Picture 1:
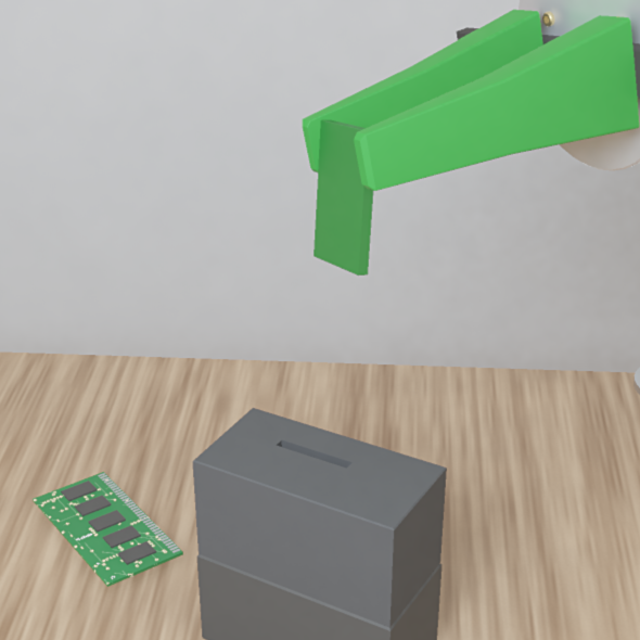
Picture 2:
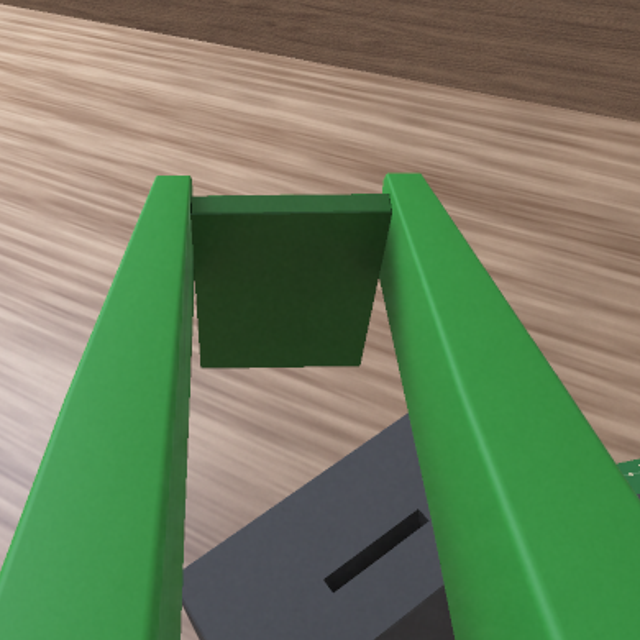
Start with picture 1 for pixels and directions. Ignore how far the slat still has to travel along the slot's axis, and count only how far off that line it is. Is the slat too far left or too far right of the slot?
right

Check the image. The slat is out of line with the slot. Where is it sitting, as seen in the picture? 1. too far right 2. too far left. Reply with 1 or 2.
1

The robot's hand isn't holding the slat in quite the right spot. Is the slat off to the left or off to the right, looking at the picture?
It's off to the right.

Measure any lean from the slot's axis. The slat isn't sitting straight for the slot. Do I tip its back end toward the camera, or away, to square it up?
Toward

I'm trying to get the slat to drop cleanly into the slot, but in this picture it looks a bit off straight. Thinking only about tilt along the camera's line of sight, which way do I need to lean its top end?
Toward the camera

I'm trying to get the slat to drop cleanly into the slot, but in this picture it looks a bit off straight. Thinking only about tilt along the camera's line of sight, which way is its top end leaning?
Away from the camera

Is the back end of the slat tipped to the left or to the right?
right

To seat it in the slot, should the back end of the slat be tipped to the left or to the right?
left

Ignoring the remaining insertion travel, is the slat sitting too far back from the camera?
No.

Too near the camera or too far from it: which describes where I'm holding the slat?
Too near the camera.

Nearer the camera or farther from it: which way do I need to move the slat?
Farther from it.
